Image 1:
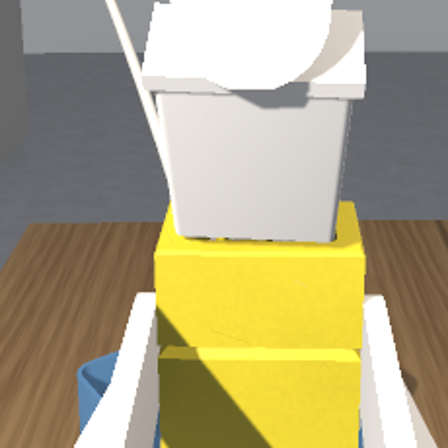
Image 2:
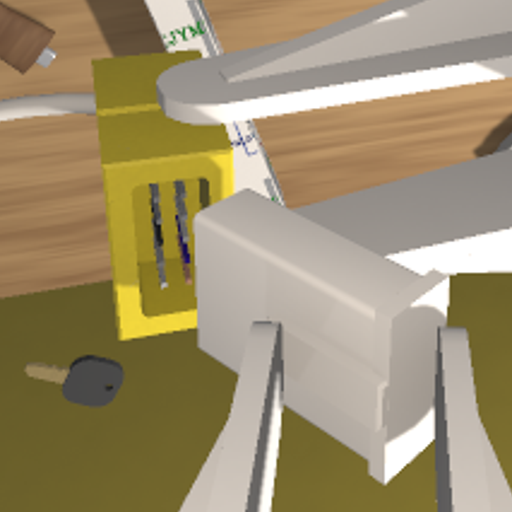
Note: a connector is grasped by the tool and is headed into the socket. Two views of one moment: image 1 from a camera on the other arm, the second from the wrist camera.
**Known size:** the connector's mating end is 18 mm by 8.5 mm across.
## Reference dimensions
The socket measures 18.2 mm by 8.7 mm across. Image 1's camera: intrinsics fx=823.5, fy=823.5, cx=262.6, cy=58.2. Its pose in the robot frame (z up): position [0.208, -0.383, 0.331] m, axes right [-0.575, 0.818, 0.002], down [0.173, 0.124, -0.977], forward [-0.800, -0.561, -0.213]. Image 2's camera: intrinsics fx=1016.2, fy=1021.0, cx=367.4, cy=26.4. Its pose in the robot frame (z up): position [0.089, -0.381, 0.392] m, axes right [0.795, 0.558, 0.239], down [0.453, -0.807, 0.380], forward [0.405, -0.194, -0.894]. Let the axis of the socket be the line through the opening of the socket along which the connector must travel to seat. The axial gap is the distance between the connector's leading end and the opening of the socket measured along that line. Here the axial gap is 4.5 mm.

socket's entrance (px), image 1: [260, 224]
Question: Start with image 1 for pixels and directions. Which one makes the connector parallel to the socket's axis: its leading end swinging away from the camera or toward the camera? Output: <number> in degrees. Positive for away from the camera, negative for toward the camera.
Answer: -33
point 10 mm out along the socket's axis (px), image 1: [261, 147]
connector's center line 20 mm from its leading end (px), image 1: [255, 98]
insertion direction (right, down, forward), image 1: [0.00, 0.97, 0.25]
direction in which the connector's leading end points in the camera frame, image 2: [-0.76, -0.25, 0.60]
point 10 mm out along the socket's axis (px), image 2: [184, 301]
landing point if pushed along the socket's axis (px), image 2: [217, 245]
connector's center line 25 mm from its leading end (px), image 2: [392, 366]
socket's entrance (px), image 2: [174, 248]
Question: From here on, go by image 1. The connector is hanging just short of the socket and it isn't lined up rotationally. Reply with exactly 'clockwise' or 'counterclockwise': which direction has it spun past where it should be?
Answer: clockwise
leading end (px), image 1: [256, 207]
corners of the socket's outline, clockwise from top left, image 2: [130, 186], [208, 176], [215, 306], [142, 318]
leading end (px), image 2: [222, 267]
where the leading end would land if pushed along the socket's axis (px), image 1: [256, 243]
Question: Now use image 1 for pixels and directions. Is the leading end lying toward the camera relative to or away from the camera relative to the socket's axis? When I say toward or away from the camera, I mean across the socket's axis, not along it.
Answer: toward
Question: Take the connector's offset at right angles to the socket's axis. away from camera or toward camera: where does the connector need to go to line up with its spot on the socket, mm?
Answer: away from camera, 4.9 mm
